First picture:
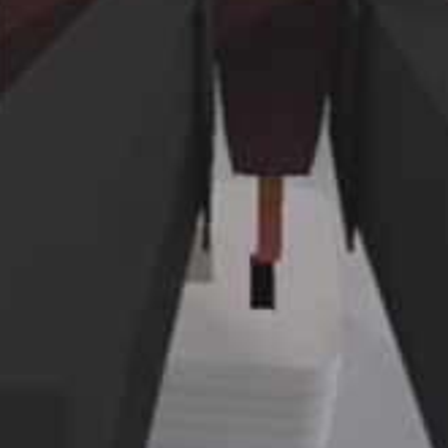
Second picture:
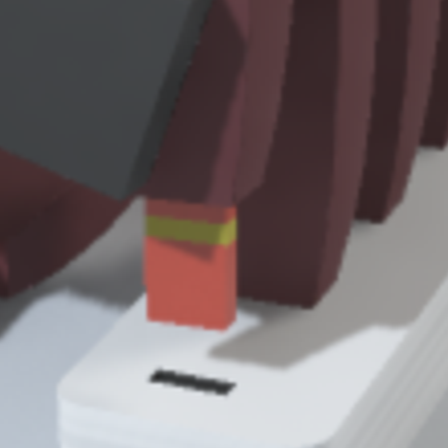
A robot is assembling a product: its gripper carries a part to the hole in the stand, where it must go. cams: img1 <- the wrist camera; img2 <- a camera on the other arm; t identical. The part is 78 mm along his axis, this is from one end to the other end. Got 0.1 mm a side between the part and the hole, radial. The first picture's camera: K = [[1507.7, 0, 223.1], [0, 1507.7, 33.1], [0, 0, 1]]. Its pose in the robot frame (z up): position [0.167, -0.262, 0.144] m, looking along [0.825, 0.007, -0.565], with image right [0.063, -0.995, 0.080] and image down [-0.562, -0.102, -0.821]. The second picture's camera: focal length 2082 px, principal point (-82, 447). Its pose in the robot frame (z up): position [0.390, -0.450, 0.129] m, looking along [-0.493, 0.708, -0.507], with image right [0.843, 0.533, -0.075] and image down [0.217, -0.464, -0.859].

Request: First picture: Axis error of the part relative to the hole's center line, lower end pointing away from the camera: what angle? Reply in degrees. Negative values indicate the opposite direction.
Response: 2.5
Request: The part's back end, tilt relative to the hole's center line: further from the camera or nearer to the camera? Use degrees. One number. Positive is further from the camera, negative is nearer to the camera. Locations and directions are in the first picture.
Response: -2.5
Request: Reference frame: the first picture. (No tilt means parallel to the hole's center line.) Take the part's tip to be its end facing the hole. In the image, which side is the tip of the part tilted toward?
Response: Right
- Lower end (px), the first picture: (268, 235)
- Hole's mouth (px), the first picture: (262, 281)
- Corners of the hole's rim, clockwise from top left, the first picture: (249, 253), (274, 254), (276, 310), (250, 308)
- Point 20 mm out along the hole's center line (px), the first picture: (279, 152)
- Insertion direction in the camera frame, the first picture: [-0.08, 0.82, 0.57]
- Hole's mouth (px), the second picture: (191, 382)
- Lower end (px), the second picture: (191, 321)
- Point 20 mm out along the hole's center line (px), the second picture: (189, 216)
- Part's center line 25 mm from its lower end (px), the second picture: (188, 97)
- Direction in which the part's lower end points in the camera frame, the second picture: [0.06, 0.90, 0.43]
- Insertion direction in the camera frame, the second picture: [0.07, 0.86, 0.51]
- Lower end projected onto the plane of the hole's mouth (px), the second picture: (191, 382)
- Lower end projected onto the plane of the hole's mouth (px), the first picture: (262, 281)
